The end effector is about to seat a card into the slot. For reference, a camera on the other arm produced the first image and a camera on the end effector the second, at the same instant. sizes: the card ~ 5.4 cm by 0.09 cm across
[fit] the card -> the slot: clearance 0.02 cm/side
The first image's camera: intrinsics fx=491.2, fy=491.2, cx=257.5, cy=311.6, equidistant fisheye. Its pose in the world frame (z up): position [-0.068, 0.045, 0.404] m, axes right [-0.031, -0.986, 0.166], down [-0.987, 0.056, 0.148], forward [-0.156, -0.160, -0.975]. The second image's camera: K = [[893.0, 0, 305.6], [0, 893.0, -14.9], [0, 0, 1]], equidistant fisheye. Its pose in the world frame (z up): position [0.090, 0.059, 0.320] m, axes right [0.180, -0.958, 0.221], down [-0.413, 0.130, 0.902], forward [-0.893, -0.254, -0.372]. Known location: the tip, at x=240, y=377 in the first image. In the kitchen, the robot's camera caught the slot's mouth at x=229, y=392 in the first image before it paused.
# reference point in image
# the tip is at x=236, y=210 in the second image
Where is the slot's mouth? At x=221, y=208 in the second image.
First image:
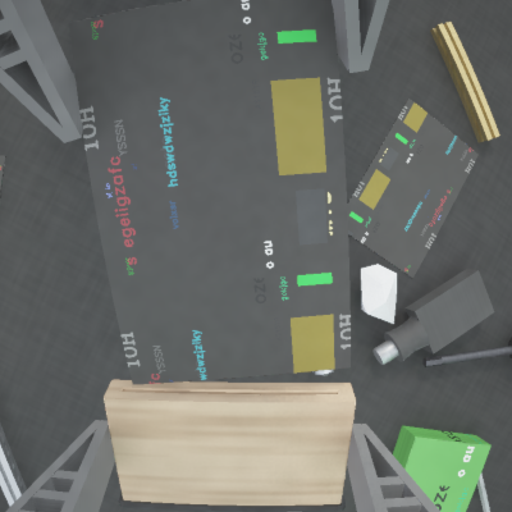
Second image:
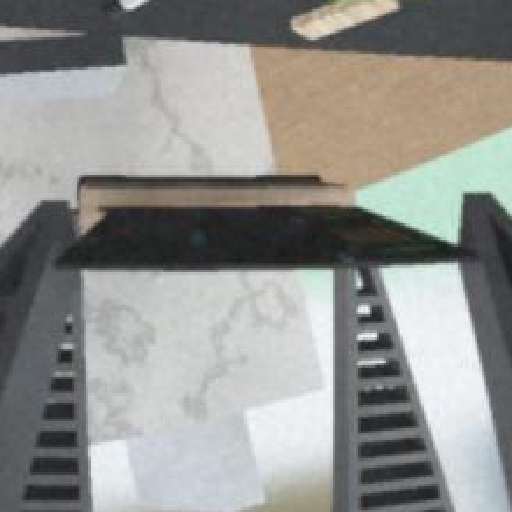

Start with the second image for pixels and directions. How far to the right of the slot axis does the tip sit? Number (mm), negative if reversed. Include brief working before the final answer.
Tip at x=236, y=210, slot at x=221, y=208
Gap along the axis ≈ 4.4 mm
Pushed straight in, it lands at x=233, y=208
Its miss has a component of 12.5 px to the right
Scale that way ≈ 4.46 px/mm
Offset = 12.5 / 4.46 = 2.8 mm
Answer: +2.8
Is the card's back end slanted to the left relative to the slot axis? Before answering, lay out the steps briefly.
Tip at x=236, y=210
50 mm back along its center line: x=252, y=235
If it were straight, that would be at x=284, y=232
The difference has a component of 31.5 px to the left
At about 6.05 px/mm, that's 31.5 / 6.05 = 5.2 mm
Its back end leans asin(5.2 / 50) = 6° that way, so its tip points to the right
Answer: Yes
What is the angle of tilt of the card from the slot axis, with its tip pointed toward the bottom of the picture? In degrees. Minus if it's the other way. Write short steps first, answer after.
Tip at x=236, y=210
50 mm back along its center line: x=252, y=235
If it were straight, that would be at x=284, y=232
The difference has a component of 2.3 px toward the bottom of the picture
At about 6.06 px/mm, that's 2.3 / 6.06 = 0.4 mm
Its back end leans asin(0.4 / 50) = 0° that way
Answer: 0
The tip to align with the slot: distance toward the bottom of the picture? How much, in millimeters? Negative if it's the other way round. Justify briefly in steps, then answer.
Tip at x=236, y=210, slot at x=221, y=208
Gap along the axis ≈ 4.4 mm
Pushed straight in, it lands at x=233, y=208
Its miss has a component of 0.1 px toward the top of the picture
Scale that way ≈ 4.45 px/mm
Offset = 0.1 / 4.45 = 0.0 mm
Answer: 0.0
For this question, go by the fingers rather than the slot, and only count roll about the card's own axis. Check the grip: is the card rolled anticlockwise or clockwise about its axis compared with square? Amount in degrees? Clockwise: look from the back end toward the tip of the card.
Clockwise, 1 deg
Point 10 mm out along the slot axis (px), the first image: x=228, y=356
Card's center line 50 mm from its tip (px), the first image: x=214, y=168
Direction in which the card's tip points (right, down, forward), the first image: [0.09, 0.91, 0.40]
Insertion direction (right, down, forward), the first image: [-0.01, 0.92, 0.40]
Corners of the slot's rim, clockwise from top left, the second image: x=103, y=206, x=335, y=203, x=335, y=208, x=103, y=211
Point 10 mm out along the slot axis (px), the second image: x=227, y=212
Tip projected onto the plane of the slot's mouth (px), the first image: x=240, y=392
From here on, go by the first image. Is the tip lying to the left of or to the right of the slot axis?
Right
